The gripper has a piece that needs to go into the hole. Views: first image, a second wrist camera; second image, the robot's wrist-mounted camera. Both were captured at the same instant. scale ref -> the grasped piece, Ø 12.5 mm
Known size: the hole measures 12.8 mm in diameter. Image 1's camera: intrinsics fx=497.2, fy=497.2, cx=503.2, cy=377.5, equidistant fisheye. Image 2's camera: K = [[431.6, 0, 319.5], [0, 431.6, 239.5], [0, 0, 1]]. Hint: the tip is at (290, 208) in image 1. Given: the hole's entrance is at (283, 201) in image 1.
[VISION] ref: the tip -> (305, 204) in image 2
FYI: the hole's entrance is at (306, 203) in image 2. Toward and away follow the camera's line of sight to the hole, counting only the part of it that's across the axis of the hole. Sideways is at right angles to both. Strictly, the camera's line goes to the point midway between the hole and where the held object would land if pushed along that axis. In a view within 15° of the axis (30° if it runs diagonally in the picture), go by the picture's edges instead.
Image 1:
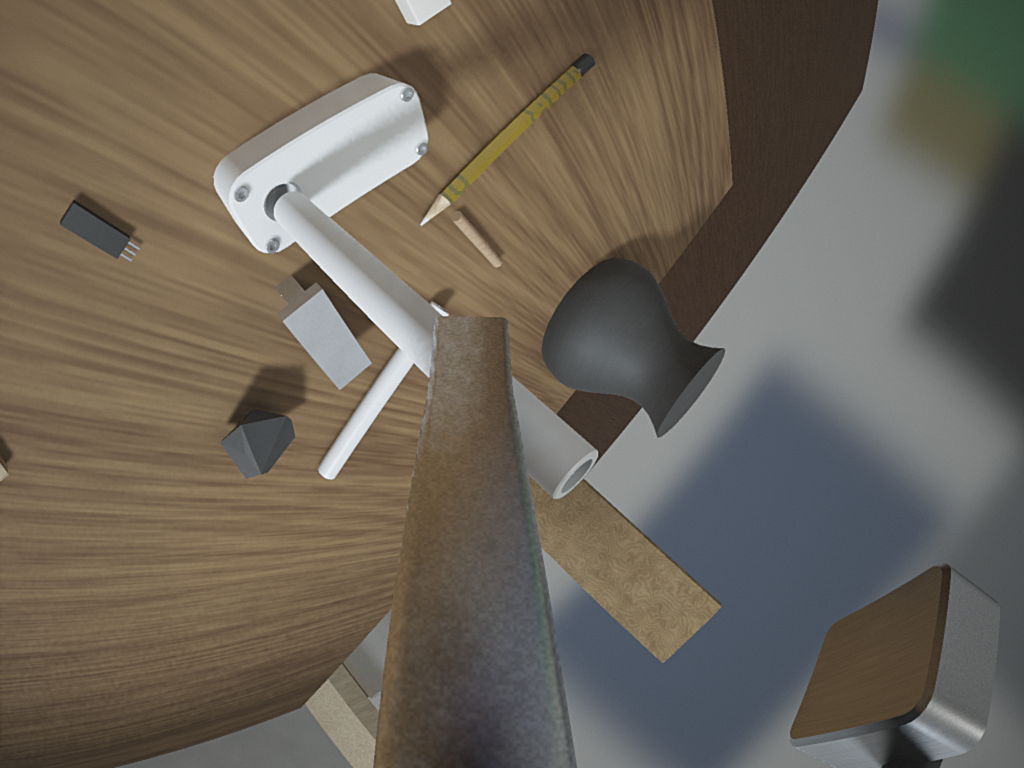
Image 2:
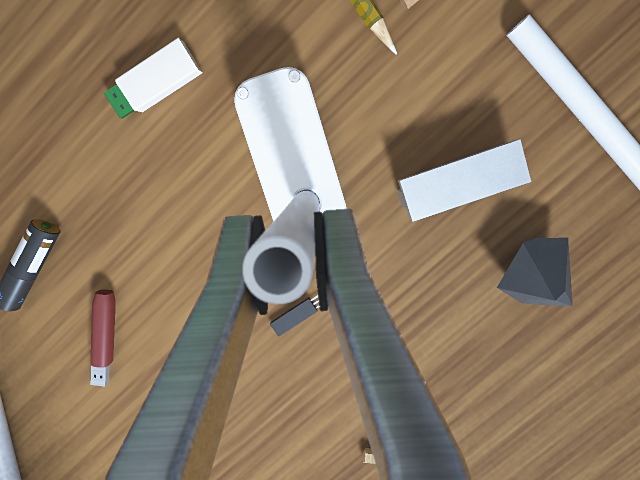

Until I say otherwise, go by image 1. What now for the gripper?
It's lined up and straight, so slide it straight in.
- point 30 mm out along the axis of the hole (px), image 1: (319, 236)
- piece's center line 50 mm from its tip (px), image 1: (363, 278)
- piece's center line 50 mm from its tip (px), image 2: (300, 217)
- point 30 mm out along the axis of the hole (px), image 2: (303, 210)
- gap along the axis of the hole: 6.7 mm
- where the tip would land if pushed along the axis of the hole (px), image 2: (306, 203)
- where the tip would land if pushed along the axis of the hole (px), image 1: (283, 201)
